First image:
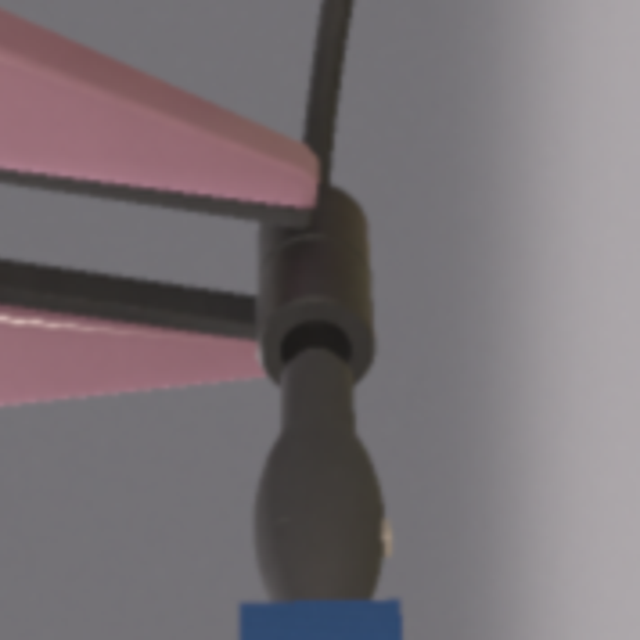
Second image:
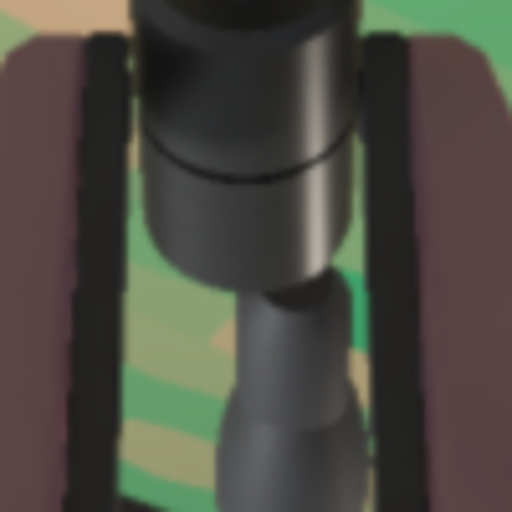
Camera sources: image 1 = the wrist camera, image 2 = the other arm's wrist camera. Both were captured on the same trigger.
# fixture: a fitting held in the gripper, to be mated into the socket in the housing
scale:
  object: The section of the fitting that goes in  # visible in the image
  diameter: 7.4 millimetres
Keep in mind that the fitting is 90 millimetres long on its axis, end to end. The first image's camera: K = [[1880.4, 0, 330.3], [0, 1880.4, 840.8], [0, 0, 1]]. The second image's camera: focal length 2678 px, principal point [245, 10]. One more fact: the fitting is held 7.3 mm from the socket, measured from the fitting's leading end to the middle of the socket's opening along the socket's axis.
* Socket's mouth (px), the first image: [316, 351]
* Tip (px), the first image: [316, 368]
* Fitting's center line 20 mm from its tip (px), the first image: [318, 492]
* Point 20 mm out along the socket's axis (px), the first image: [318, 469]
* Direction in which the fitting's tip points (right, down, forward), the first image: [-0.01, -0.75, 0.66]
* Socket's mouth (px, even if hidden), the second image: [247, 207]
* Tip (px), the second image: [295, 279]
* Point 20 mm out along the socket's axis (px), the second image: [249, 378]
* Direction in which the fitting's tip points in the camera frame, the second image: [-0.01, -0.62, -0.79]
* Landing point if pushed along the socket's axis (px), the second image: [296, 213]
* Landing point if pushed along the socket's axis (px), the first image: [315, 327]
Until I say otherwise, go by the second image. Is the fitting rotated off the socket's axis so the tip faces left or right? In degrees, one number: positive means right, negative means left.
0
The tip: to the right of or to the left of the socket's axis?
Right
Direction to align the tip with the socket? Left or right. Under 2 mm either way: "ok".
Left
